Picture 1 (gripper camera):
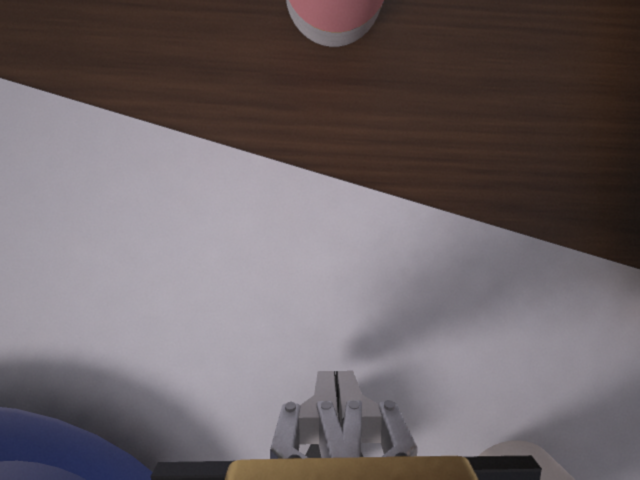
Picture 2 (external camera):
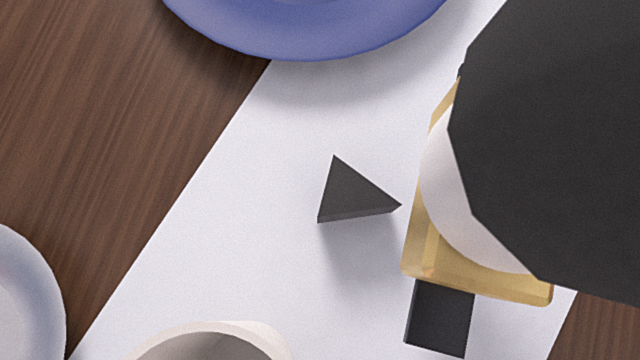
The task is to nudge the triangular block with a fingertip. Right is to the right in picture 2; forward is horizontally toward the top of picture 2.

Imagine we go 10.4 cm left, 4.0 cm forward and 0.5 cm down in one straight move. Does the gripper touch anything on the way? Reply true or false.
true
